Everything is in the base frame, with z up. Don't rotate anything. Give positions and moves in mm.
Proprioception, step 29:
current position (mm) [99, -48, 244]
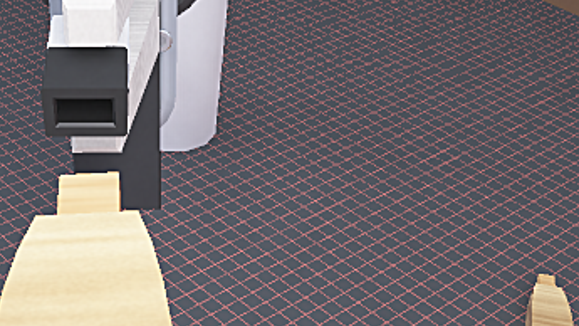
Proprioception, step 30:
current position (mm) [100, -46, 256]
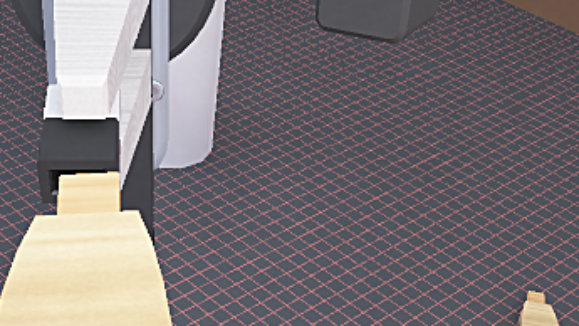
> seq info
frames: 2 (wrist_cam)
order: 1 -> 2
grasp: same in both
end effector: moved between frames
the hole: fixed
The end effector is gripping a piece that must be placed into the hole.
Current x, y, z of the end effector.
[100, -46, 256]
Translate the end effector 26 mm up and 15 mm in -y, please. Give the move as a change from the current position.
[0, -15, 26]
